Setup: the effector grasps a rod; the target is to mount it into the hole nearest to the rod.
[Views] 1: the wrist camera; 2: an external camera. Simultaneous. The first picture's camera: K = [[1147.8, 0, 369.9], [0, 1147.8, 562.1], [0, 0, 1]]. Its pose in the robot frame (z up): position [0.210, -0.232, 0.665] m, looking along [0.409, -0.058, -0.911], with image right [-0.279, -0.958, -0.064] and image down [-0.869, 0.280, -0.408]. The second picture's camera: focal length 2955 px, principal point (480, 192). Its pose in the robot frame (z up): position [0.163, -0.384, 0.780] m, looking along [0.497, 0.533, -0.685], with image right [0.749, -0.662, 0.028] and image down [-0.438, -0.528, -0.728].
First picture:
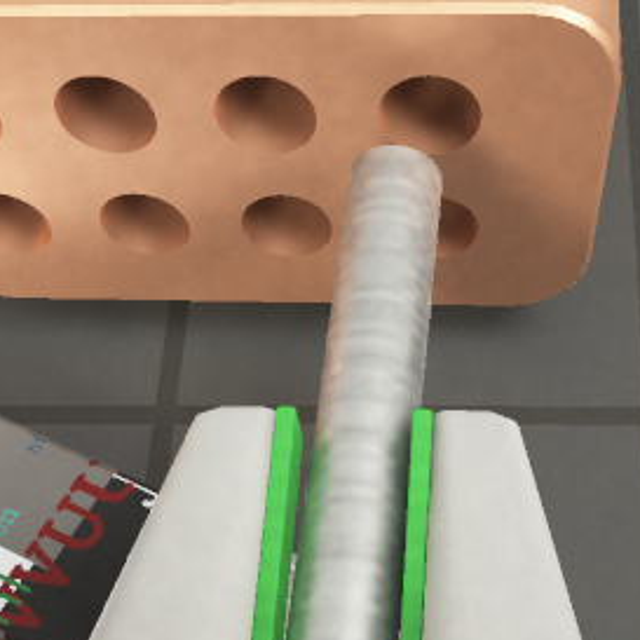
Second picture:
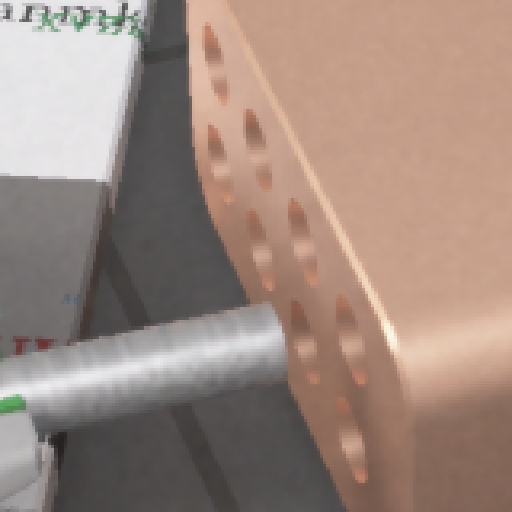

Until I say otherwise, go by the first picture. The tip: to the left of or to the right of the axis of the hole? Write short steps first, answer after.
Tip at (395, 180), hole at (429, 116)
Gap along the axis ≈ 5.9 mm
Pushed straight in, it lands at (400, 119)
Its miss has a component of 28.6 px to the left
Scale that way ≈ 13.18 px/mm
Offset = 28.6 / 13.18 = 2.2 mm
Answer: Left
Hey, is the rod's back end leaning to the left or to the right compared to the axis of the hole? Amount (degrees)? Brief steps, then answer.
Tip at (395, 180)
30 mm back along its center line: (353, 543)
If it were straight, that would be at (368, 548)
The difference has a component of 14.6 px to the left
At about 15.81 px/mm, that's 14.6 / 15.81 = 0.9 mm
Its back end leans asin(0.9 / 30) = 2° that way, so its tip points to the right
Answer: Left, 2°
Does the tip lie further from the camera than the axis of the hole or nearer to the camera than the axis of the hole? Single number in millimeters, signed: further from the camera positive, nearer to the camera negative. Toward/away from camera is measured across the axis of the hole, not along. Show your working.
The first picture: tip at (395, 180), hole at (429, 116)
The second picture: tip at (276, 342), hole at (351, 340)
Let g be the gap along the axis, d the offset away from the first picture's camera, and s the offset to the right in the first picture
s ≈ -2.2 mm
In the first picture it looks 4.5 mm out along the axis: 0.71 g + 0.71 d + 0.01 s = 4.5
In the second picture it looks 6.2 mm out along the axis: 0.97 g + 0.18 d - 0.14 s = 6.2
Solving: g = 6.0 mm, d = 0.4 mm
Answer: 0.4
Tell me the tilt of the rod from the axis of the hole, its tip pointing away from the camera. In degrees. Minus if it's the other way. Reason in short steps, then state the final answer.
If it were straight, the rod would be seen about 48° from end-on
It's seen about 47° from end-on
Its back end leans 48 - 47 = 1° nearer to the camera, so its tip points further from the camera
Answer: 1
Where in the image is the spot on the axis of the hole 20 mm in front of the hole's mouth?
(415, 336)
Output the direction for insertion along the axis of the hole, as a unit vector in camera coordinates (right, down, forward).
[0.07, -0.91, 0.40]
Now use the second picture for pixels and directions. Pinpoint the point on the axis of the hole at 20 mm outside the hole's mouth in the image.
(122, 399)
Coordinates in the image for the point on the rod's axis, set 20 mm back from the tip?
(43, 393)
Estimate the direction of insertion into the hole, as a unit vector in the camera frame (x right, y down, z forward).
[0.93, -0.23, 0.28]
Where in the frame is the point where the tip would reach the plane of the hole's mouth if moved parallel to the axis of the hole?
(342, 324)
